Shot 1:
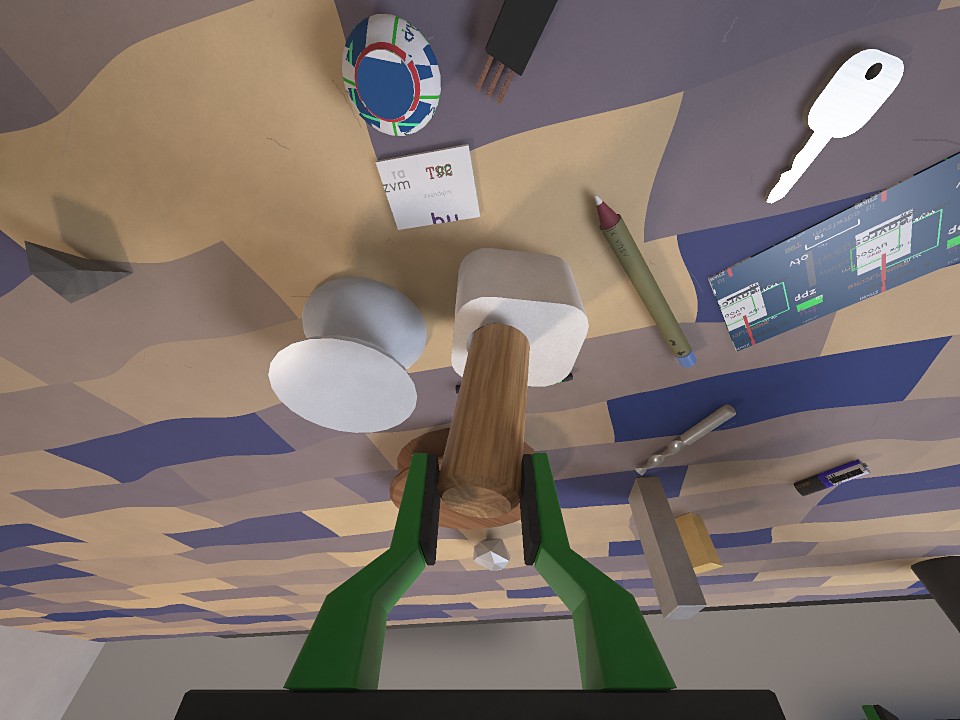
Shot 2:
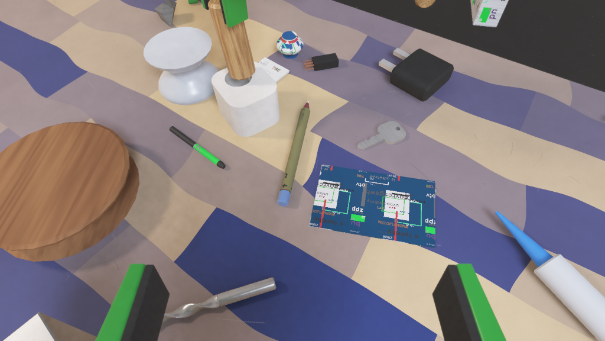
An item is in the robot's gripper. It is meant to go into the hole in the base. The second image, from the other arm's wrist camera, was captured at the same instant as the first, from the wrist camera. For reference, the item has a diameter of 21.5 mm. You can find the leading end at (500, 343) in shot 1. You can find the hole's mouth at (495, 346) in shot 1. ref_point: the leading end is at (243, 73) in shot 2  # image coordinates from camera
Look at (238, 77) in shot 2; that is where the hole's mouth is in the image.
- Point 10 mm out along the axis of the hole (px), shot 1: (496, 365)
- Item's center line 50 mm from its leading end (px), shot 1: (481, 465)
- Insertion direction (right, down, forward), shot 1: [0.00, -0.70, 0.71]
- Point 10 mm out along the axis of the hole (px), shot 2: (236, 67)
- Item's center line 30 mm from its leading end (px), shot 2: (233, 39)
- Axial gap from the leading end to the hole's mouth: 3 mm
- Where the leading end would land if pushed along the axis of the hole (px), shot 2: (243, 76)
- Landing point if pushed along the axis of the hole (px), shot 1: (500, 338)
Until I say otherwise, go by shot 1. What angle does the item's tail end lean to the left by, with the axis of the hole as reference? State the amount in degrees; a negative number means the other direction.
8
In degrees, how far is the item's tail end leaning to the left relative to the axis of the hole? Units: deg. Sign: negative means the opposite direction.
8
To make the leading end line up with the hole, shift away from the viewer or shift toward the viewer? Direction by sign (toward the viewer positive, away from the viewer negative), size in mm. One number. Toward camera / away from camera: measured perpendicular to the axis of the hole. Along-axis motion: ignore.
-4
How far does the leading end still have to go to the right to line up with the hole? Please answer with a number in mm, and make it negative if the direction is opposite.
-2
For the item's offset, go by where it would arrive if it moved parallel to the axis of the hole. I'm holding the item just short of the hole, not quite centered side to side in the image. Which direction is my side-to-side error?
Rightward.
